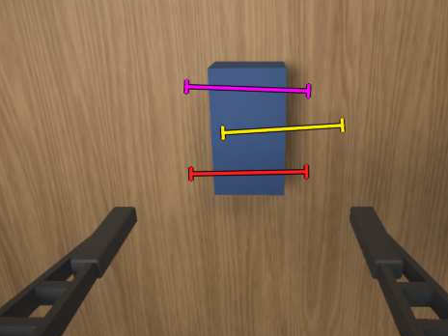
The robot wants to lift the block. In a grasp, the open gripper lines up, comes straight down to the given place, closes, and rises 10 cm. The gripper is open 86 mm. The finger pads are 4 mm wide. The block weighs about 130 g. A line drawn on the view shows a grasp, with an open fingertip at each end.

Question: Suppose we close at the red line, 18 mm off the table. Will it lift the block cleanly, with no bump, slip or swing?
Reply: Yes
